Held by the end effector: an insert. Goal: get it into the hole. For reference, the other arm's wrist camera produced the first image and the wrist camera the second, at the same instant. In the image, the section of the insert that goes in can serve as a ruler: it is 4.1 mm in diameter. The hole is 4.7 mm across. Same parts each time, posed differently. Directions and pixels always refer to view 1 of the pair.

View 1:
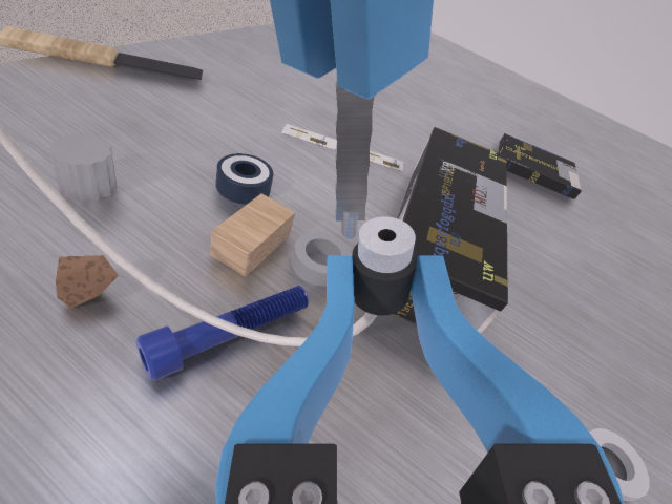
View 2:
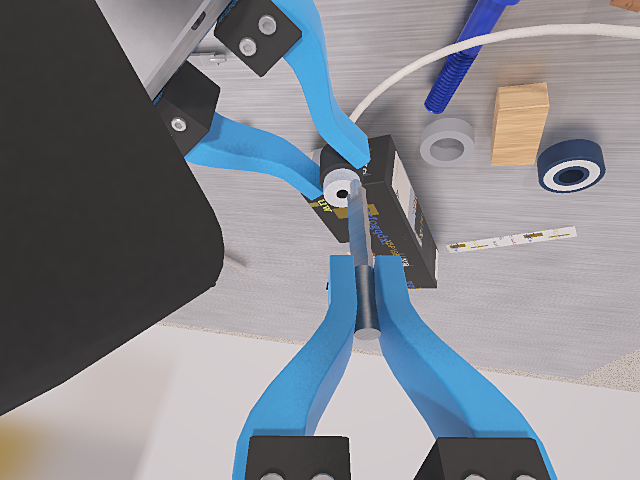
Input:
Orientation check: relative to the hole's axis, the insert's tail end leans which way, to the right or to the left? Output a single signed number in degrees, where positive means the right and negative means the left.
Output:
0
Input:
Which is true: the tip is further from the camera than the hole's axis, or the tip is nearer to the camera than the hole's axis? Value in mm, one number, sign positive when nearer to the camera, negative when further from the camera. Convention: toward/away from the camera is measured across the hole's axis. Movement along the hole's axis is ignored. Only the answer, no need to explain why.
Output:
5.6
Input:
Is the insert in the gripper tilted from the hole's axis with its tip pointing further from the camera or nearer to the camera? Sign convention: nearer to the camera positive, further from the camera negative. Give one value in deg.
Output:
0
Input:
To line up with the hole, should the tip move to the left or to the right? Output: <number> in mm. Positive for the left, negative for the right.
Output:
-9.1
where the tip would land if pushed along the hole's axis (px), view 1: (349, 247)

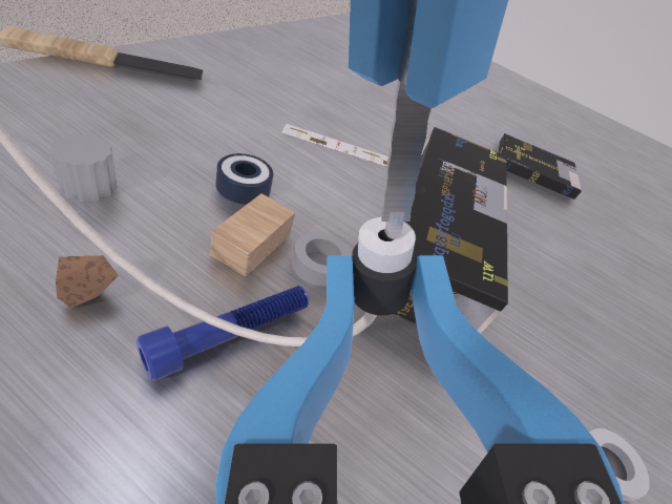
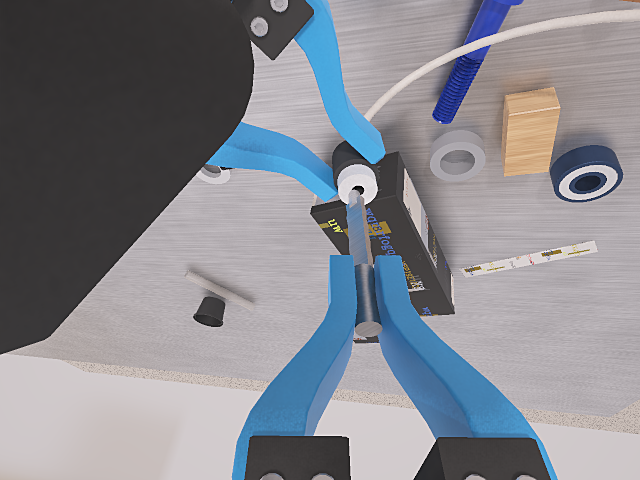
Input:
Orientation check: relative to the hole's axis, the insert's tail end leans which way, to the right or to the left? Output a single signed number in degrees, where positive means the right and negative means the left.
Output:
1
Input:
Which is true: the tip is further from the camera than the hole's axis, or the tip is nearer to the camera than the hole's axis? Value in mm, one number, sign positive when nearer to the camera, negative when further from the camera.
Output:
0.5
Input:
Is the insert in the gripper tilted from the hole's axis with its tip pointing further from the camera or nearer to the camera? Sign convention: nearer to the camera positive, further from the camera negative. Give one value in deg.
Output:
-1
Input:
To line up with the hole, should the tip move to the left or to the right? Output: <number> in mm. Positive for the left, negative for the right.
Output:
1.4
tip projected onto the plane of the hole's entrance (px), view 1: (392, 237)
